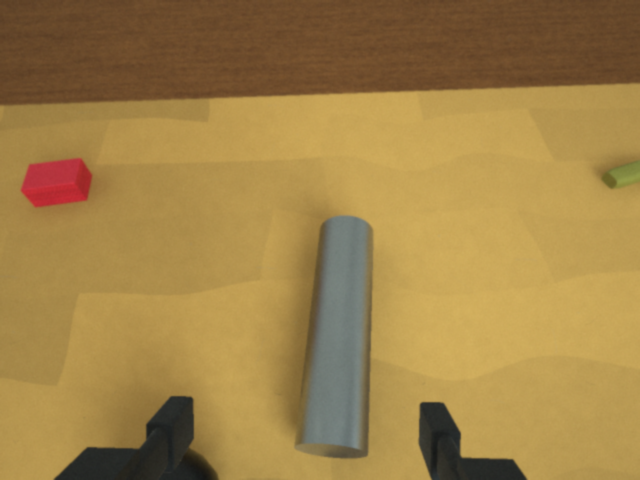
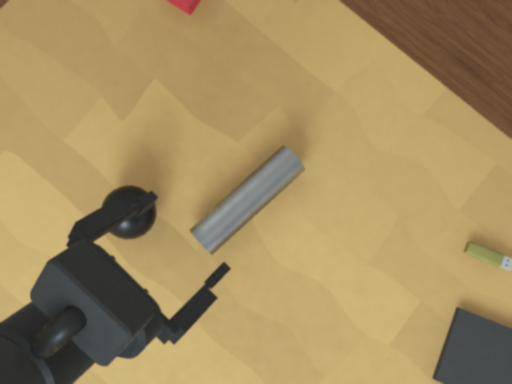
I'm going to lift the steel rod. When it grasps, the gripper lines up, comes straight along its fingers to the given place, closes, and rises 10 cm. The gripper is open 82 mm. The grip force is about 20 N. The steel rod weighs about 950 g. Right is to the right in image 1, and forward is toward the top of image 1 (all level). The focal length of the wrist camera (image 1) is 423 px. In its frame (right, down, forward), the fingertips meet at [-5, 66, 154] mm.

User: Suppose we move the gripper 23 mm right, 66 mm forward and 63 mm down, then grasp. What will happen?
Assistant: It's held firmly, and lifts cleanly.

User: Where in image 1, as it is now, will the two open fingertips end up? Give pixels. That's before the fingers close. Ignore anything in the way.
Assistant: [282, 323] and [425, 325]

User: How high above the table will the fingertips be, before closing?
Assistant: 10 mm

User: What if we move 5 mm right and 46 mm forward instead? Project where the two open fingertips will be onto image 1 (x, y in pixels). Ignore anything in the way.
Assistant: [224, 304] and [415, 307]

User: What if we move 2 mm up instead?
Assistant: [192, 416] and [419, 422]

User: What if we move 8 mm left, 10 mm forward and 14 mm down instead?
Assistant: [187, 400] and [388, 405]

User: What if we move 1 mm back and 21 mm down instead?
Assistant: [207, 433] and [410, 438]

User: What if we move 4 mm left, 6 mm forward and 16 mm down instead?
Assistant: [198, 411] and [400, 416]

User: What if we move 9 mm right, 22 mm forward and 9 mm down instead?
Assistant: [230, 366] and [430, 370]

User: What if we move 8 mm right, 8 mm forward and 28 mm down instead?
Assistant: [232, 414] and [424, 419]
